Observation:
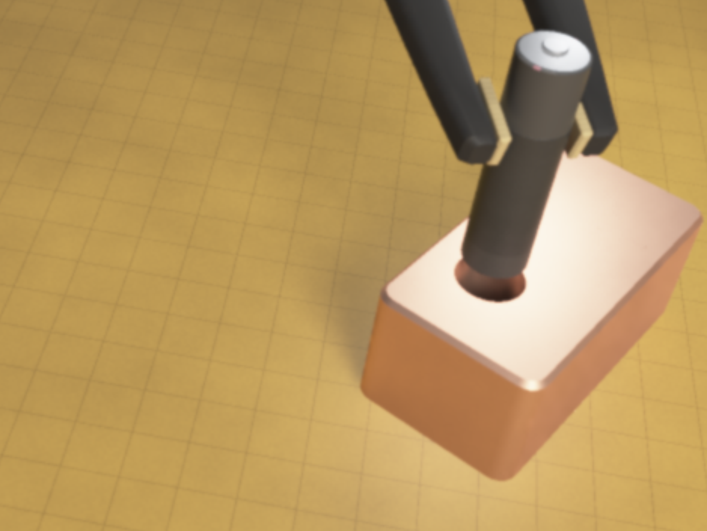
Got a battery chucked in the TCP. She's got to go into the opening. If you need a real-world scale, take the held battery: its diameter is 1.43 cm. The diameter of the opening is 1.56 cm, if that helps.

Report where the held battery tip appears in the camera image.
(493, 256)
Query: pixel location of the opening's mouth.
(490, 277)
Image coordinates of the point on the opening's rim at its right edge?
(526, 287)
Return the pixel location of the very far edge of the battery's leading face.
(499, 236)
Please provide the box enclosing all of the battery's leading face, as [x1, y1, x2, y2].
[459, 234, 527, 279]
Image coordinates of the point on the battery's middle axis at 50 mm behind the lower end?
(554, 51)
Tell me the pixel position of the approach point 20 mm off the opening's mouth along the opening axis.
(511, 204)
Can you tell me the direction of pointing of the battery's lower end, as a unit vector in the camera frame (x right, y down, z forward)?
[-0.09, 0.73, 0.68]
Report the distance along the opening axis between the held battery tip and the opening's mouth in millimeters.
5.8 mm
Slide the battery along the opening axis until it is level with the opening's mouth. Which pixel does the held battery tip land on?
(487, 277)
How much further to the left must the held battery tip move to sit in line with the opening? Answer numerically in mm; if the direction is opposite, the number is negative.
-0.5
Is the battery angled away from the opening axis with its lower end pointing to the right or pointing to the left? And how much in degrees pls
0.0°
